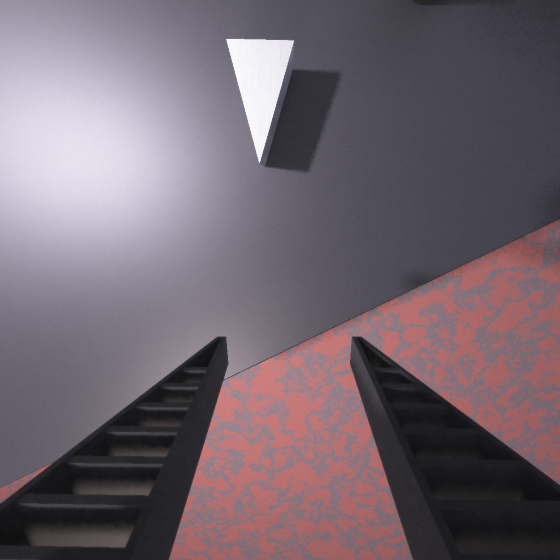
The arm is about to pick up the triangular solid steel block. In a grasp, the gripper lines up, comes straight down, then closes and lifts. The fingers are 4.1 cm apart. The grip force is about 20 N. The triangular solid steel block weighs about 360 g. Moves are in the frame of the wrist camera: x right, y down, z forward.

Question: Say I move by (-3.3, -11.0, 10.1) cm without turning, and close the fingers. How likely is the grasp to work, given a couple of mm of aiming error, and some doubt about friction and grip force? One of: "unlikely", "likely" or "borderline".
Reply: unlikely

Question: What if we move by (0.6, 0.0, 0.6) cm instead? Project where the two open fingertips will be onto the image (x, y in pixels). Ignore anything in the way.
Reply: (247, 346) and (364, 346)

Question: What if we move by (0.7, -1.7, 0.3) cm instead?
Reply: (250, 298) and (370, 297)

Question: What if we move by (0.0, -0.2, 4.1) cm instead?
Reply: (242, 325) and (329, 325)

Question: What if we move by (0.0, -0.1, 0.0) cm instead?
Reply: (227, 347) and (350, 347)
